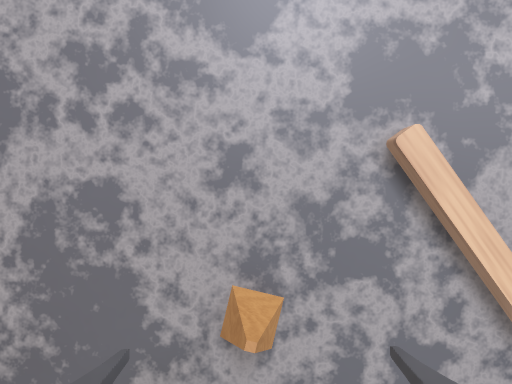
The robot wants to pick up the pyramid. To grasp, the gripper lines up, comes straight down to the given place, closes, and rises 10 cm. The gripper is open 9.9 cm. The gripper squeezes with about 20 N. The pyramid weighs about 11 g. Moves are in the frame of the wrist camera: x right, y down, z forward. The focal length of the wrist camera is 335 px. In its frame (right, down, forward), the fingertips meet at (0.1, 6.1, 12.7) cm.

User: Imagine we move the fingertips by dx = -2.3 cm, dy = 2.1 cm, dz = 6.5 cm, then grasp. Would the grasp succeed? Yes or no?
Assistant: Yes

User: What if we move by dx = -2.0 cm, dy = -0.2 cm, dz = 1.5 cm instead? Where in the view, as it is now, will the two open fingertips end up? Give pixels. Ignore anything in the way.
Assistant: (96, 332) and (330, 329)

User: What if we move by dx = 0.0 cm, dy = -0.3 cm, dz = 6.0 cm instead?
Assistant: (169, 296) and (347, 294)

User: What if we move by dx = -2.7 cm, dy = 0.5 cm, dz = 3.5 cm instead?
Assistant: (100, 329) and (304, 327)

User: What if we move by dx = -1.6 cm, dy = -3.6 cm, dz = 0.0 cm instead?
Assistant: (88, 259) and (348, 255)

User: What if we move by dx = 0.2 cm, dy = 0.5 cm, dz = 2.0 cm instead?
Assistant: (150, 344) and (376, 341)

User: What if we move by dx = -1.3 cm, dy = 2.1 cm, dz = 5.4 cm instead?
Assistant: (143, 345) and (326, 343)
